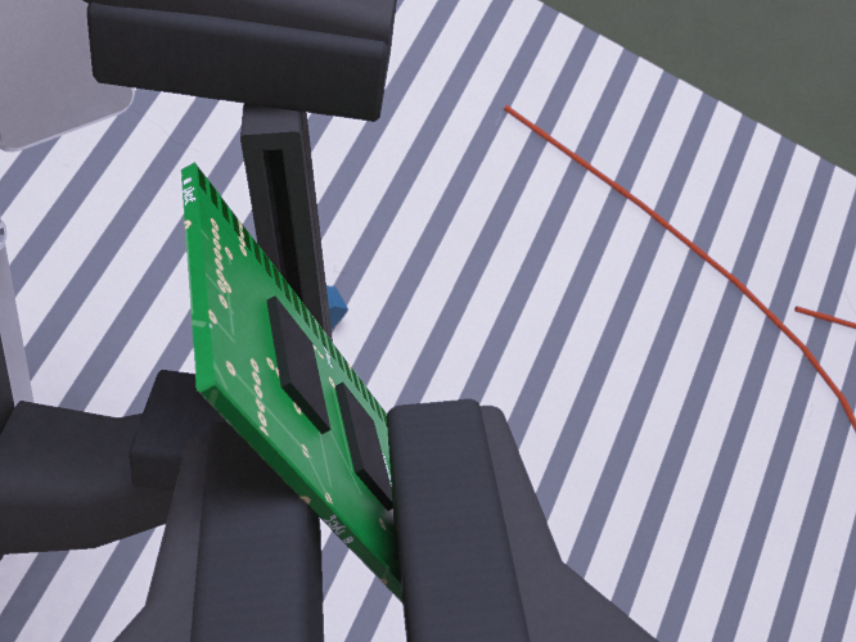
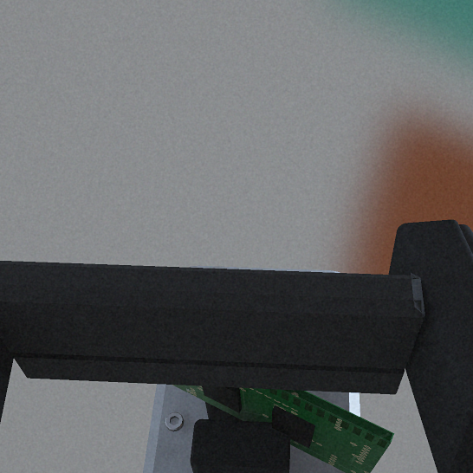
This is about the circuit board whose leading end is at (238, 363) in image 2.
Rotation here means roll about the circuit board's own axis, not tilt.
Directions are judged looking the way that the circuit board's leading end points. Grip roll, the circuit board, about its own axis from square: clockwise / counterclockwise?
Counterclockwise

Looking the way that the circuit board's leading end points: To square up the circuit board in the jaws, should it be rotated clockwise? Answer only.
Yes

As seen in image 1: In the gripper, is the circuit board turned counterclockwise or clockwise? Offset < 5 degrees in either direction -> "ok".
Counterclockwise

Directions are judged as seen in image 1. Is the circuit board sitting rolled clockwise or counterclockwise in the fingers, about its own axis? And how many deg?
Counterclockwise, 23 degrees
